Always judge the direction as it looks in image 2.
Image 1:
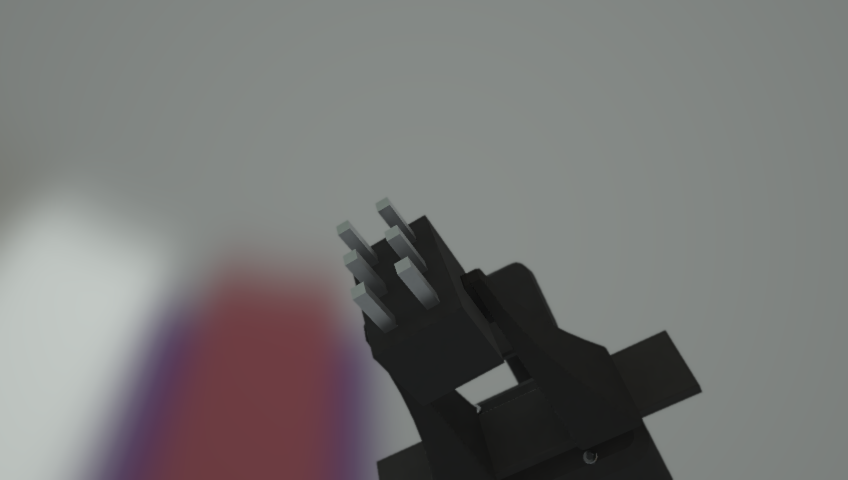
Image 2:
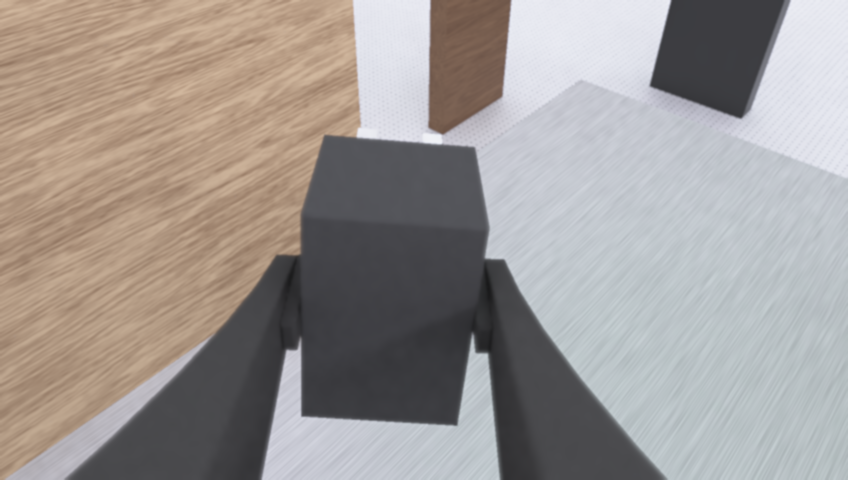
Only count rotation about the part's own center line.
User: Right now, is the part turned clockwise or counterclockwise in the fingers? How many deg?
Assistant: clockwise, 4 degrees

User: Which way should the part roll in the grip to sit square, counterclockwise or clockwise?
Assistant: counterclockwise
